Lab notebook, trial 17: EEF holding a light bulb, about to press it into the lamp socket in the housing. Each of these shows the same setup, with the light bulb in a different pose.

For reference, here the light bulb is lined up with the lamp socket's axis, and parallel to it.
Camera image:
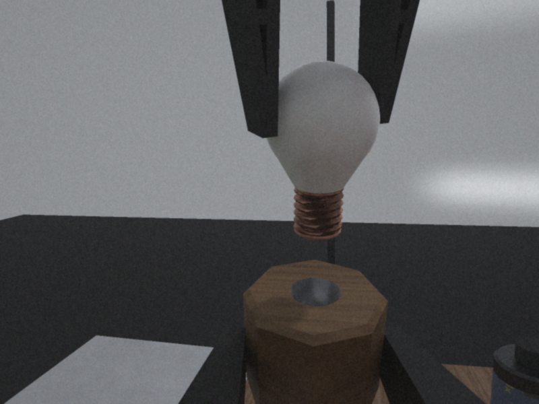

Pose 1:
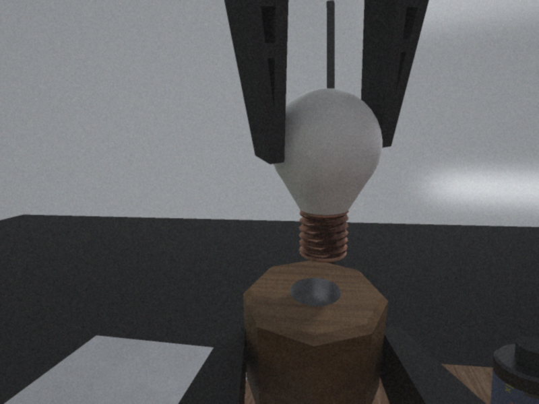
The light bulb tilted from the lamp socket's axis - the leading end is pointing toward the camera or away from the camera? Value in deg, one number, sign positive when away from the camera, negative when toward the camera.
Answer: -6
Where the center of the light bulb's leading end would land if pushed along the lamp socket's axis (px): x=321, y=294

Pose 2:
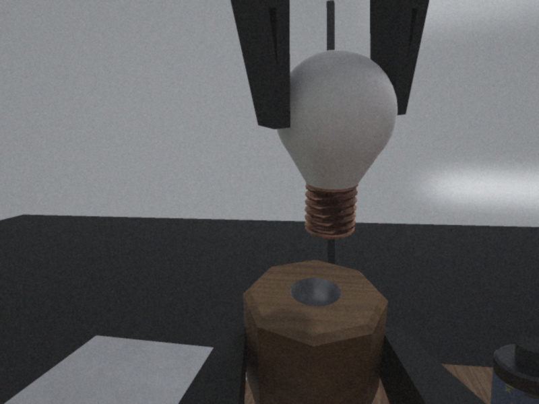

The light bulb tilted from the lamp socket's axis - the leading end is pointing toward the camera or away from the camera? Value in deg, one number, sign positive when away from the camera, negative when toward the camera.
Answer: 0
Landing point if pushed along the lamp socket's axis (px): x=326, y=300

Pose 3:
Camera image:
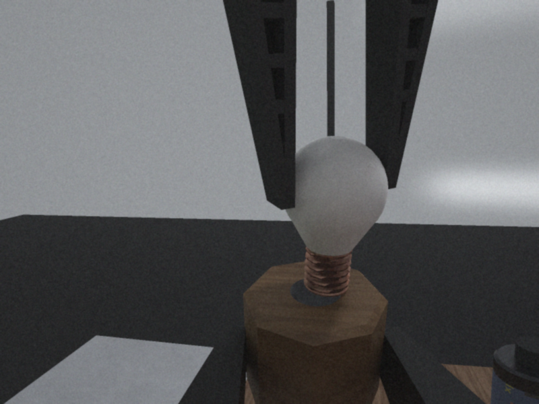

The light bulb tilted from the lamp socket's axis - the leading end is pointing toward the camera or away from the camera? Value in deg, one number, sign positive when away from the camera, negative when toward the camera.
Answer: -2
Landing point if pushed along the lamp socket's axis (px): x=325, y=287

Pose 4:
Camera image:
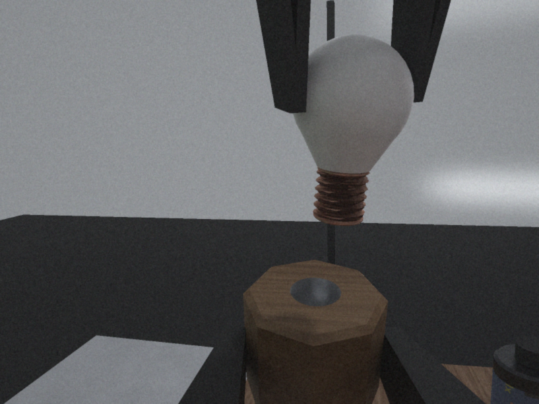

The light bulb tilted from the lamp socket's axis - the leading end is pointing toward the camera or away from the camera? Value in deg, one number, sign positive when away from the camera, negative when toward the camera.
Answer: -6
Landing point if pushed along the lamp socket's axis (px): x=333, y=301

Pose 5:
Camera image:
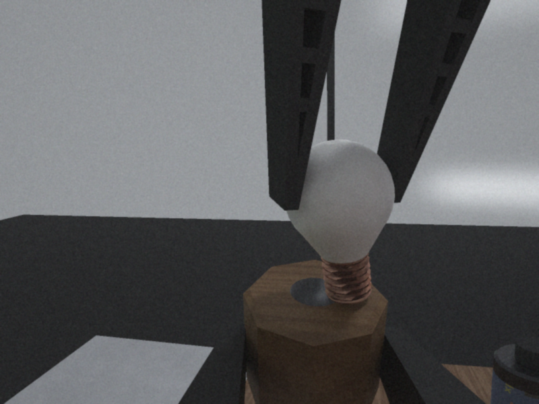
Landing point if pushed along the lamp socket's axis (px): x=348, y=295

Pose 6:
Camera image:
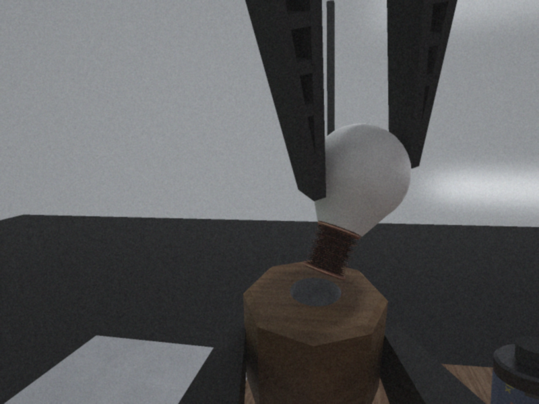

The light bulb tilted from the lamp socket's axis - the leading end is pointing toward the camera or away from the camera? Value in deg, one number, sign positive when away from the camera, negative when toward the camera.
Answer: -28
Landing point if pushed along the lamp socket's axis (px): x=322, y=293
